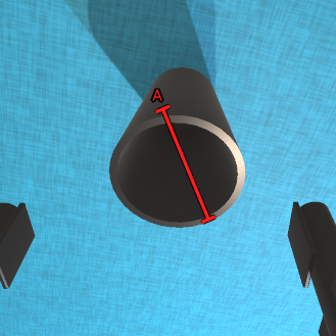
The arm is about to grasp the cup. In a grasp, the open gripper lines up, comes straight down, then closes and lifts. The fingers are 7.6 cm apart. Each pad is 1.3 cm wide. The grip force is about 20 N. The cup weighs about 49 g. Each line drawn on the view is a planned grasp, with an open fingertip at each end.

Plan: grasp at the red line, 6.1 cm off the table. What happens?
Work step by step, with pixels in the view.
Open fingertips: [162, 109] and [208, 219]
Way in: a finger hits the cup at [143, 131].
Answer: A finger hits the cup on the way in.
